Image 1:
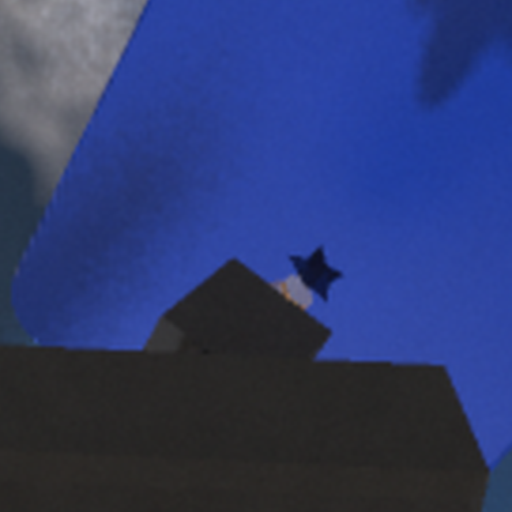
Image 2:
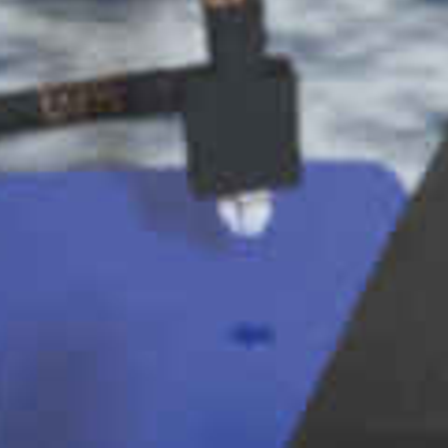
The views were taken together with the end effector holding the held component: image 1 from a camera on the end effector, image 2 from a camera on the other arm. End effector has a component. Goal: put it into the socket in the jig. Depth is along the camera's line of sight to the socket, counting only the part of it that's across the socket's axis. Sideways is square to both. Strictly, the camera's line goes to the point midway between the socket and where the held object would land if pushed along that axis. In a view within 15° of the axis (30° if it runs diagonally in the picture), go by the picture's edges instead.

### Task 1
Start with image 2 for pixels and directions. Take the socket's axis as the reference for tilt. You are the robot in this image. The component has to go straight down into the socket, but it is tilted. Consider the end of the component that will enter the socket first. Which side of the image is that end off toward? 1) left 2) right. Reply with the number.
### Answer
2
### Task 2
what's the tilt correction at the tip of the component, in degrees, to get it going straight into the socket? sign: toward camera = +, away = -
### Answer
+4°
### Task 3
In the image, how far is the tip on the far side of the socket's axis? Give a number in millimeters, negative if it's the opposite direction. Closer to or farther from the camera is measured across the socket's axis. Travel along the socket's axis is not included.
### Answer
+4
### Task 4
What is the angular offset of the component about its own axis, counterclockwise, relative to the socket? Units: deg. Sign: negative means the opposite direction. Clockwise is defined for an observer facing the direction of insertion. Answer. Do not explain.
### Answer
+1
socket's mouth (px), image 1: [314, 273]
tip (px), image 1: [297, 289]
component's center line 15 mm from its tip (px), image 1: [226, 353]
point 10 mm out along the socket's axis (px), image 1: [280, 311]
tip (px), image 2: [247, 230]
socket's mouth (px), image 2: [251, 334]
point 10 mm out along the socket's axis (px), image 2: [251, 254]
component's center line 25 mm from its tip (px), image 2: [235, 27]
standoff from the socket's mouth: 11 mm
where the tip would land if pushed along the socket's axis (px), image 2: [247, 318]
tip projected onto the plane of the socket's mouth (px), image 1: [335, 247]
